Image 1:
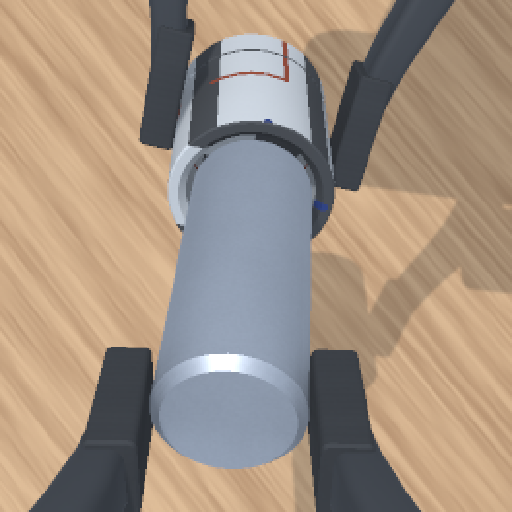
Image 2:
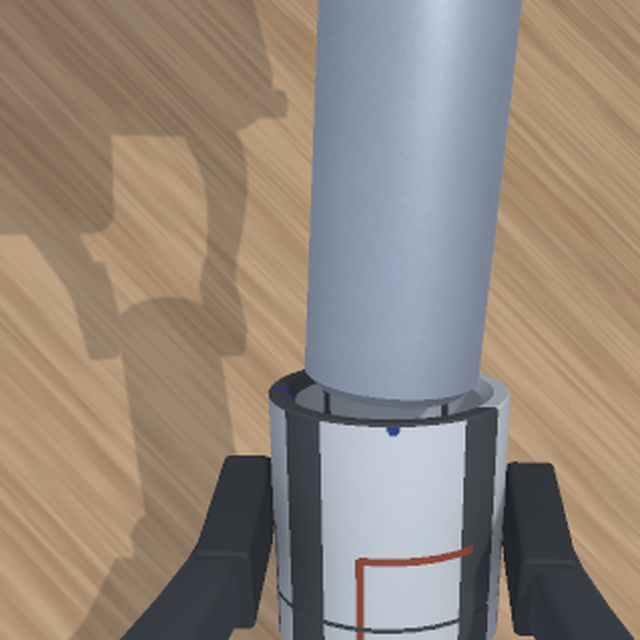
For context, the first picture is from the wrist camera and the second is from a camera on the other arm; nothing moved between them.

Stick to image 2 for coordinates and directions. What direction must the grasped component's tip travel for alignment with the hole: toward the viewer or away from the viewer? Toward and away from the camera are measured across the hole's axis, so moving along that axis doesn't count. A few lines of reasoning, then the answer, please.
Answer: Image 2: tip at (390, 383), hole at (389, 388)
Image 1: tip at (252, 190), hole at (250, 197)
Let g be the gap along the axis, d the offset away from image 2's camera, and s the offset to the right in image 2
s ≈ 0.3 mm
In image 2 it looks 0.8 mm out along the axis: 0.96 g + 0.27 d = 0.8
In image 1 it looks -1.5 mm out along the axis: 0.56 g + 0.81 d - 0.19 s = -1.5
Solving: g = 1.7 mm, d = -2.9 mm
Final answer: away
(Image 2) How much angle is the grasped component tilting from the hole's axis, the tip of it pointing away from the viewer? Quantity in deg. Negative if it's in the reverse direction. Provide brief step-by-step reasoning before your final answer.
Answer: If it were straight, the grasped component would be seen about 75° from end-on
It's seen about 73° from end-on
Its back end leans 75 - 73 = 2° toward the viewer, so its tip points away from the viewer
Final answer: 2
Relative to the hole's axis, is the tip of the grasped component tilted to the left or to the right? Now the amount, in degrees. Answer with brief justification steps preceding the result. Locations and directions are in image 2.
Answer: Tip at (390, 383)
50 mm back along its center line: (416, 46)
If it were straight, that would be at (393, 46)
The difference has a component of 23.1 px to the right
At about 7.0 px/mm, that's 23.1 / 7.0 = 3.3 mm
Its back end leans asin(3.3 / 50) = 4° that way, so its tip points to the left
Final answer: left, 4°
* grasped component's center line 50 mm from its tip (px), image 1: (238, 324)
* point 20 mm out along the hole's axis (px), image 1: (250, 248)
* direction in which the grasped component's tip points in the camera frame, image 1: [0.06, -0.69, 0.72]
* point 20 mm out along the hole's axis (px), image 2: (390, 266)
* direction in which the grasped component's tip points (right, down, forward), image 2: [-0.07, 0.91, 0.40]
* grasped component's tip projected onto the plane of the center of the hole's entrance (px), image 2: (390, 393)
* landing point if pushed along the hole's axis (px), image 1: (252, 187)
